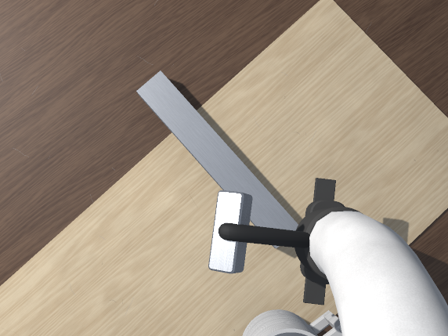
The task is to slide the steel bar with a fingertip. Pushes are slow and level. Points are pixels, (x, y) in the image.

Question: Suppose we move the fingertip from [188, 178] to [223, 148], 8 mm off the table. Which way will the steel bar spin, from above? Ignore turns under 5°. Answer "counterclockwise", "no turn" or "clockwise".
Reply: clockwise
